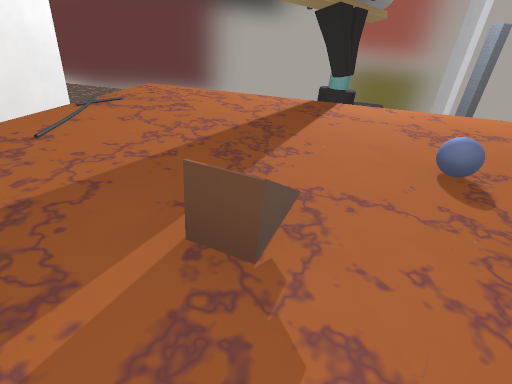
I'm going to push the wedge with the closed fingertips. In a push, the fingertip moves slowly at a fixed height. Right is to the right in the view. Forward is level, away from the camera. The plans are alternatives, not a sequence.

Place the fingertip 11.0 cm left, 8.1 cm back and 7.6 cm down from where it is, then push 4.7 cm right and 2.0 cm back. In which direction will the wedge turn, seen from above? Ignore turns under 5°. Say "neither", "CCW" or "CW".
CW

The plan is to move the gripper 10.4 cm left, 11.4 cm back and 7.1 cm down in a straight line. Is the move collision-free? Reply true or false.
false

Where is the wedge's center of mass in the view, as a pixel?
[245, 200]

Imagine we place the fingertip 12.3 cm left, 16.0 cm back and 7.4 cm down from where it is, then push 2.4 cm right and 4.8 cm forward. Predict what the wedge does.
It slides, and turns clockwise by about 30° (seen from above).

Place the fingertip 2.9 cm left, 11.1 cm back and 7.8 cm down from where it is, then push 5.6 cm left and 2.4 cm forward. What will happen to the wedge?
It slides, and turns counterclockwise by about 50° (seen from above).

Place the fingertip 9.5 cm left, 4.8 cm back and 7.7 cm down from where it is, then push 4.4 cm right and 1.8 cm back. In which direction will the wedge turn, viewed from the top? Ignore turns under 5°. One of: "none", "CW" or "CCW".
CW

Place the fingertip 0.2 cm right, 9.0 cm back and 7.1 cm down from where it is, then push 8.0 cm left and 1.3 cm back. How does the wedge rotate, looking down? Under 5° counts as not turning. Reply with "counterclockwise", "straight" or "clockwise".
counterclockwise

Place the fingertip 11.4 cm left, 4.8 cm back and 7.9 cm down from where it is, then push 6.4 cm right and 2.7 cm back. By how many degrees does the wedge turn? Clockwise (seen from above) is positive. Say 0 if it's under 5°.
38

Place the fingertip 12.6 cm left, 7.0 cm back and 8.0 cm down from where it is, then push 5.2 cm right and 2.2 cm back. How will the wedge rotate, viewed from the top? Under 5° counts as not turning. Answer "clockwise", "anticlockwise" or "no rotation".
clockwise
